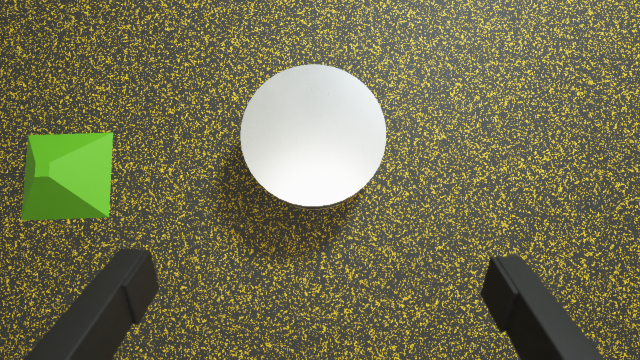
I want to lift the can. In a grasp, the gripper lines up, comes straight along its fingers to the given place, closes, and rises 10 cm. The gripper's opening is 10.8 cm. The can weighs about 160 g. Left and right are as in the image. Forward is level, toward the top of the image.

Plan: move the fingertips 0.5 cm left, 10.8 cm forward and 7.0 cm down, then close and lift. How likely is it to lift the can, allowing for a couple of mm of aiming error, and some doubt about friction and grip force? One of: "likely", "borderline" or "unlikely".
unlikely

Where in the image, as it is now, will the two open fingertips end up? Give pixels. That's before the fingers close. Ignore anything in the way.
(214, 59) and (408, 63)

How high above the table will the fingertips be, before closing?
5.0 cm

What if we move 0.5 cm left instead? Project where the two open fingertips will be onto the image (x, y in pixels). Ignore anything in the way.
(139, 269) and (469, 275)

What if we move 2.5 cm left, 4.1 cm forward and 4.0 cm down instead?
(145, 168) and (384, 172)

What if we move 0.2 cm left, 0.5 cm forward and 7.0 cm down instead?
(212, 246) and (421, 250)

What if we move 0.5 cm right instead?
(171, 269) and (501, 275)

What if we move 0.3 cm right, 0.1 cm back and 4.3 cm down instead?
(204, 262) and (448, 267)

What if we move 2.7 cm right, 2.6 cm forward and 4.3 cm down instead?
(260, 202) and (499, 206)
